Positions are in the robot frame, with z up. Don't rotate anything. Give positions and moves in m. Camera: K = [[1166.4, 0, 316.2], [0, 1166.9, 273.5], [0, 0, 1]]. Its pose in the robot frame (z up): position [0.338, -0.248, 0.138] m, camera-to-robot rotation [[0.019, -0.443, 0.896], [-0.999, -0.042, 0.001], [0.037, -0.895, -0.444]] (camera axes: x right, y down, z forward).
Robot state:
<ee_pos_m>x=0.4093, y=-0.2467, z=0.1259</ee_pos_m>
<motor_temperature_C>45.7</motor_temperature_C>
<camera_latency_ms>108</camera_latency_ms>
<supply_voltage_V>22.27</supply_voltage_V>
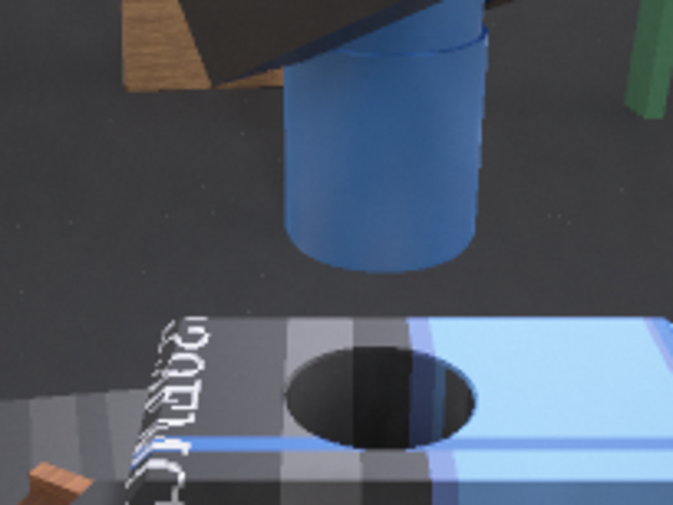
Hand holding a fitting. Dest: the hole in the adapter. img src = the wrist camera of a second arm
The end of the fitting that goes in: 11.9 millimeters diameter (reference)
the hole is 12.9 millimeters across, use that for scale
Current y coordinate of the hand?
-0.2467
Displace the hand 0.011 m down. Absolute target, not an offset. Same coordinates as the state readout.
x=0.4093, y=-0.2467, z=0.1149
